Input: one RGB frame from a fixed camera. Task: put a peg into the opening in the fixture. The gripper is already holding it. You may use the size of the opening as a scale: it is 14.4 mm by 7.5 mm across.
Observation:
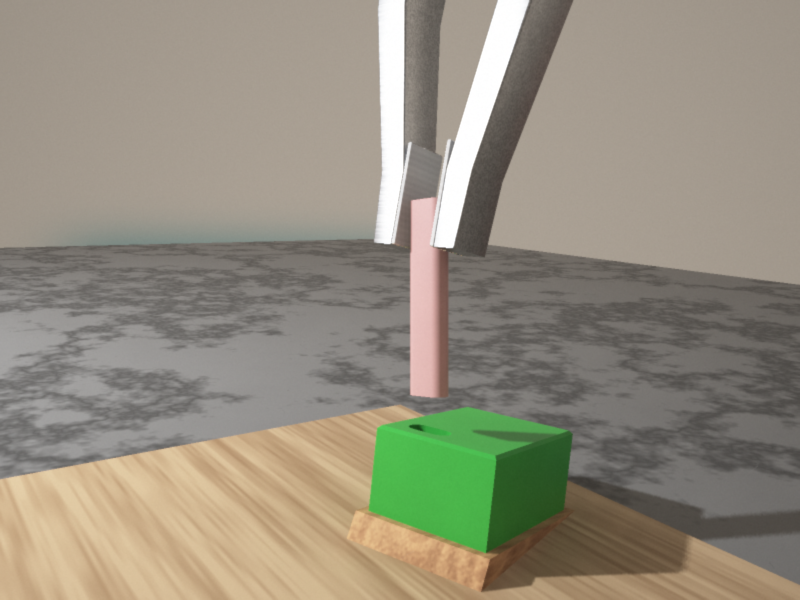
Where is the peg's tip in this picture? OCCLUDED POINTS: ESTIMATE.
(429, 395)

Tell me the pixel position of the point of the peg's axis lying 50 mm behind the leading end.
(429, 232)

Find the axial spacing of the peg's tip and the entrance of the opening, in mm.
11.1 mm

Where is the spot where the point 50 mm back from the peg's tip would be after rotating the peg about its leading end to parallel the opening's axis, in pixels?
(446, 232)

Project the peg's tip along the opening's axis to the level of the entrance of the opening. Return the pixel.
(425, 430)

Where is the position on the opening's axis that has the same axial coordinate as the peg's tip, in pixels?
(433, 394)

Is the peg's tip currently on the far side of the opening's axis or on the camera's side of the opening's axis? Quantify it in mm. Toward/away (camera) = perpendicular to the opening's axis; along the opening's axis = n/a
camera's side, 2.0 mm

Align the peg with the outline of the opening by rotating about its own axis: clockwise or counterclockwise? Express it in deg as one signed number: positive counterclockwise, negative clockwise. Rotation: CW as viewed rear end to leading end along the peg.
+8

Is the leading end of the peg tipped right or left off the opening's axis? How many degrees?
right, 6 degrees

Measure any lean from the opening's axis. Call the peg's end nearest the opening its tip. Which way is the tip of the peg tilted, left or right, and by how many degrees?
Right, 6 degrees

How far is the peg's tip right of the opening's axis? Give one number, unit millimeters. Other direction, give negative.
-1.3

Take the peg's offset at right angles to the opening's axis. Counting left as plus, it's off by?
1.3 mm

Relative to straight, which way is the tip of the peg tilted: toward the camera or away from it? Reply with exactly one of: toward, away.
toward

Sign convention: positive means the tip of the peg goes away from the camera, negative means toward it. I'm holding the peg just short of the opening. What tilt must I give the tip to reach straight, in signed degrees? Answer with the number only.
4

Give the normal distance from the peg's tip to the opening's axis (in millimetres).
2.4 mm
